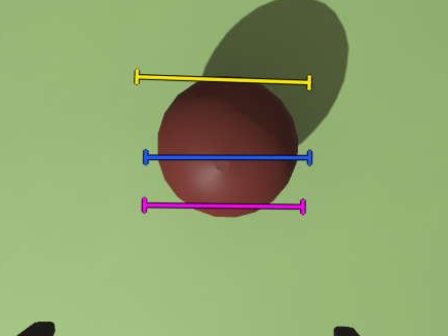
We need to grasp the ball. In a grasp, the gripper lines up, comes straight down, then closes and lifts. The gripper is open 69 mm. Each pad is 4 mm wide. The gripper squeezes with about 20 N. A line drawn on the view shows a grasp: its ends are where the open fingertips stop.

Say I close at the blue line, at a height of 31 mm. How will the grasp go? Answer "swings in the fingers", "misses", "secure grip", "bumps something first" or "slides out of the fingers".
secure grip
